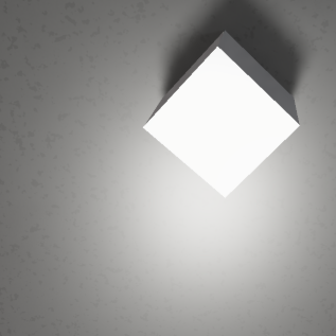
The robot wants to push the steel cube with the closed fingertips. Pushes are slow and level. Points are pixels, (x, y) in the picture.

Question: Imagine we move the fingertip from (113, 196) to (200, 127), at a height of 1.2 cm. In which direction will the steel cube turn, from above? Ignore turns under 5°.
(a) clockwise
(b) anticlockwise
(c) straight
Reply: c
